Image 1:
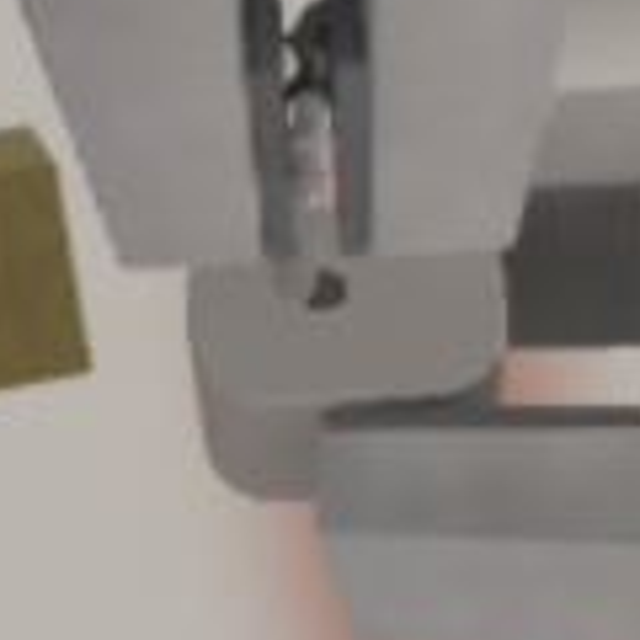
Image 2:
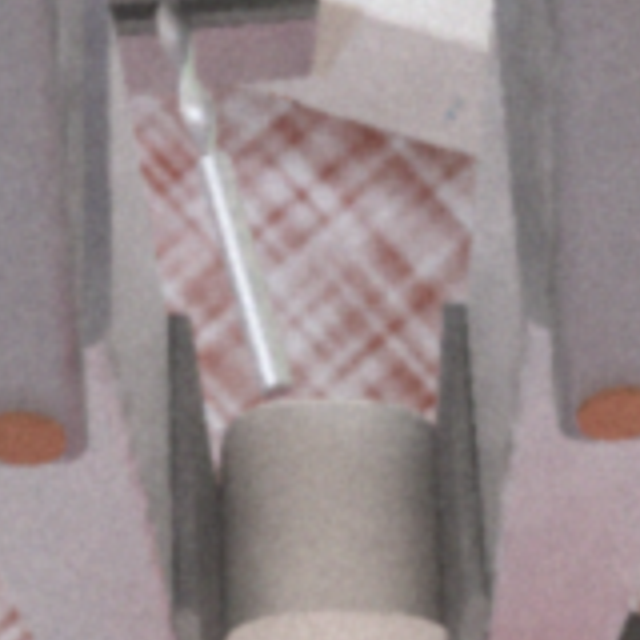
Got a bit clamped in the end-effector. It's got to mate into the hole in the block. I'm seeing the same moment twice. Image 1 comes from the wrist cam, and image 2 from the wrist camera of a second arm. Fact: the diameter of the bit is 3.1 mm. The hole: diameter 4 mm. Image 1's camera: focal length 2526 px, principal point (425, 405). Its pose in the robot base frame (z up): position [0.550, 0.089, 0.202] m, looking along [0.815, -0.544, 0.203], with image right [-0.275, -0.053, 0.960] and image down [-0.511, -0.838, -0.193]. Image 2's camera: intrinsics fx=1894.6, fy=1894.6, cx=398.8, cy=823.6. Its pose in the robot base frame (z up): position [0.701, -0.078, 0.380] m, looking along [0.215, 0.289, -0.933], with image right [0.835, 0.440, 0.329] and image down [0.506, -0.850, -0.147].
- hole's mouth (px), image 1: (320, 286)
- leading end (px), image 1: (294, 283)
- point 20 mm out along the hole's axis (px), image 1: (312, 140)
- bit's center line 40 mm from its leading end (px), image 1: (306, 81)
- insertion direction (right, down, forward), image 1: [-0.01, 0.47, 0.88]
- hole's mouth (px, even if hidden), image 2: (337, 473)
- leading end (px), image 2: (279, 392)
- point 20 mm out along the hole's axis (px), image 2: (329, 256)
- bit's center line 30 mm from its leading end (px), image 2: (189, 76)
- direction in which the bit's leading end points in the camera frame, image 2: [0.27, 0.95, -0.14]
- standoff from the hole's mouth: 8.1 mm
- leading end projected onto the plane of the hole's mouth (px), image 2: (281, 482)
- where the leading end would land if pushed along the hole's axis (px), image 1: (298, 338)

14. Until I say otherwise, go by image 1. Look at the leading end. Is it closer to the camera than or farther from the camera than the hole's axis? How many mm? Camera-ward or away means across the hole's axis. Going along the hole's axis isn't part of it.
closer, 4.5 mm

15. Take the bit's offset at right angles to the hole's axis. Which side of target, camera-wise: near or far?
Near.

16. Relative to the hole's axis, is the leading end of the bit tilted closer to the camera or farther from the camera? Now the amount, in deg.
farther, 14 degrees

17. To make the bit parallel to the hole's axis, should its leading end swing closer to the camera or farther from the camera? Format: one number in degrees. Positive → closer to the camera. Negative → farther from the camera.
+14

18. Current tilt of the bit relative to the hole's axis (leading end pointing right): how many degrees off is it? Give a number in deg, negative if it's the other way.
-2

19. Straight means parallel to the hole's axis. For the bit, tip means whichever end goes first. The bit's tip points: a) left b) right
a

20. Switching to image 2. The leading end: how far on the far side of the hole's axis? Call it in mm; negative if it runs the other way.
+1.5

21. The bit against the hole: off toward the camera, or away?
away

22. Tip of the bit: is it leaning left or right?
Right.

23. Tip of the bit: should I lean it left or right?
Left.
